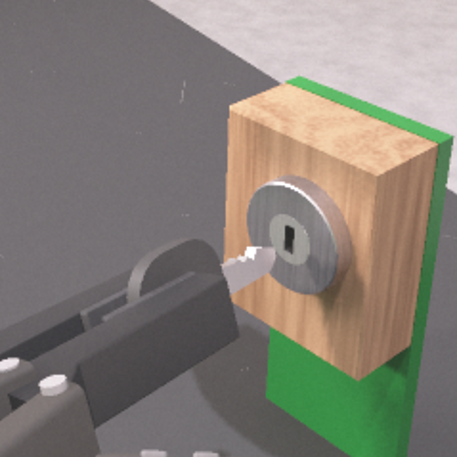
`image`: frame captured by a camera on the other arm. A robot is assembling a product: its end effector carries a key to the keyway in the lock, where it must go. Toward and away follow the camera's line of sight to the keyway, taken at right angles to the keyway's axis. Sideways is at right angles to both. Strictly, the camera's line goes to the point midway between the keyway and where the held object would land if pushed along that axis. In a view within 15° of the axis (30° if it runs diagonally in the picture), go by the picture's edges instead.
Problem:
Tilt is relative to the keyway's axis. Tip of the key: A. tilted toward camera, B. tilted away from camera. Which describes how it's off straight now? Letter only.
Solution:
B

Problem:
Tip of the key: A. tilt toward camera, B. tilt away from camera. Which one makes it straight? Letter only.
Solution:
A

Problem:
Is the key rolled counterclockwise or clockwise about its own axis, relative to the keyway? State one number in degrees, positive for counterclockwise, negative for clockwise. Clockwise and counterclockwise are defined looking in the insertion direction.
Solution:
+20

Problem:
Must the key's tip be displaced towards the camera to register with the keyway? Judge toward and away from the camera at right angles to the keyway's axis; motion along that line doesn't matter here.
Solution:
No

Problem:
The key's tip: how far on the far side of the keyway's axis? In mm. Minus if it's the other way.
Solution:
-4

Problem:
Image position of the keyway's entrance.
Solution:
(289, 239)

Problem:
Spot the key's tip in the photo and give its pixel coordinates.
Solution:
(270, 251)

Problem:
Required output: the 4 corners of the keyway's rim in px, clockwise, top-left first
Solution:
(285, 223), (294, 228), (293, 254), (283, 249)

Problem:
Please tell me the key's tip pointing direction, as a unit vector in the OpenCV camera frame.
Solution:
[0.69, -0.27, 0.67]

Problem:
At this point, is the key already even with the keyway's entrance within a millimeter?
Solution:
No

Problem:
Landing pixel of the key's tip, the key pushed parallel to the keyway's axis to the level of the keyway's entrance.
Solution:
(301, 235)

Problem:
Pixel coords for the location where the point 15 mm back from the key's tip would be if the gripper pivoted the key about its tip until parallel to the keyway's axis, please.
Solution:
(225, 276)
